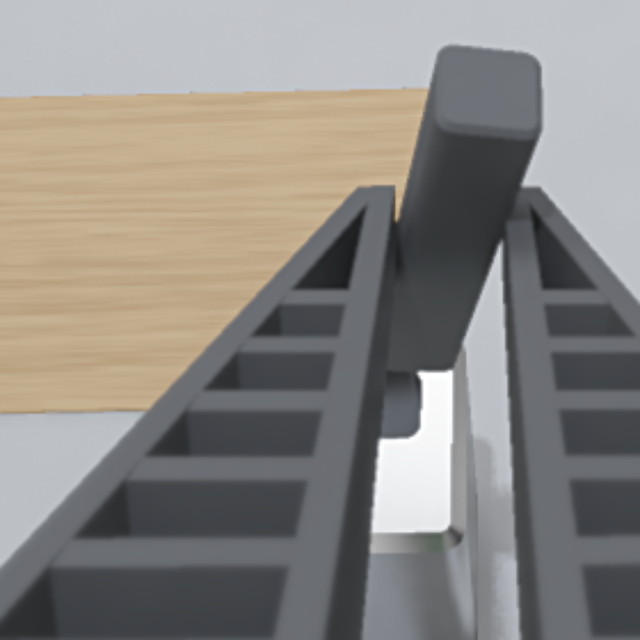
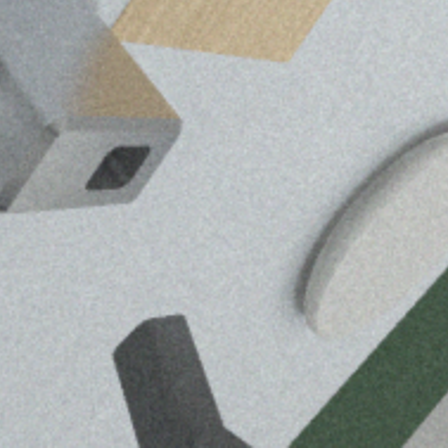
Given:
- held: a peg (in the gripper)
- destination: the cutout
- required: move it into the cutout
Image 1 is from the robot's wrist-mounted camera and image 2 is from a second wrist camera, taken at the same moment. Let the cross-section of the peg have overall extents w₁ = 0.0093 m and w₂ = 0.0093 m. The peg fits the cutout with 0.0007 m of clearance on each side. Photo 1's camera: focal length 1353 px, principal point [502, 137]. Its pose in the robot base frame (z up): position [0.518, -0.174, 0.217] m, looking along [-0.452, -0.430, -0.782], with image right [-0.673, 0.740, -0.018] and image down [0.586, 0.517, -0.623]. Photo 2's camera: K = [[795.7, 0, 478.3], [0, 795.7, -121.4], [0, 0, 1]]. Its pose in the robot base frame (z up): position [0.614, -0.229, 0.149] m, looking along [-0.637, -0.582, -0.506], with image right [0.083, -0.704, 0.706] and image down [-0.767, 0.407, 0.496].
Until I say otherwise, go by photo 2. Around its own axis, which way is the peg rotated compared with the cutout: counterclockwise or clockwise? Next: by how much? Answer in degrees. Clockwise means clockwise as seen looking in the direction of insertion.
0°
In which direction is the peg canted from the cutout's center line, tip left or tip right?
Right
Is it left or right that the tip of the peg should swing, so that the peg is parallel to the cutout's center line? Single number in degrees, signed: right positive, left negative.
-12
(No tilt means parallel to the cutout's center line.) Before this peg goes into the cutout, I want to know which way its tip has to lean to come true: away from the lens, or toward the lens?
Away from the lens
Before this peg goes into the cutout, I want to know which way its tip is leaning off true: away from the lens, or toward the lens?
Toward the lens
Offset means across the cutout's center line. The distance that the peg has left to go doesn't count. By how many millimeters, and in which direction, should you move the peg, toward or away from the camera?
2 mm away from the camera
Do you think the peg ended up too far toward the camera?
Yes
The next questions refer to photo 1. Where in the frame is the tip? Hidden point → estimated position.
[414, 337]
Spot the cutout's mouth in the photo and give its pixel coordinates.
[383, 404]
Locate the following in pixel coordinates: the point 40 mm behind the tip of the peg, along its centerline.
[471, 149]
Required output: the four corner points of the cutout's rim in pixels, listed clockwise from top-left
[347, 370], [423, 368], [421, 438], [342, 440]
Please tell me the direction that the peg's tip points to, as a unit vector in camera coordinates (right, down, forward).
[-0.18, 0.55, 0.82]
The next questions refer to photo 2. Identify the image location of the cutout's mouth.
[119, 167]
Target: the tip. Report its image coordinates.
[148, 331]
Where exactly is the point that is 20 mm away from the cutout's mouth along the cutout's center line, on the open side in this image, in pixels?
[171, 242]
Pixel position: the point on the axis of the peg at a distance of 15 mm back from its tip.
[177, 423]
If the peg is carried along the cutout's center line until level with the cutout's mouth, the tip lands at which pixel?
[63, 198]
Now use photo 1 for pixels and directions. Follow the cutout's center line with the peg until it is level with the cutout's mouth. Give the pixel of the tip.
[431, 457]
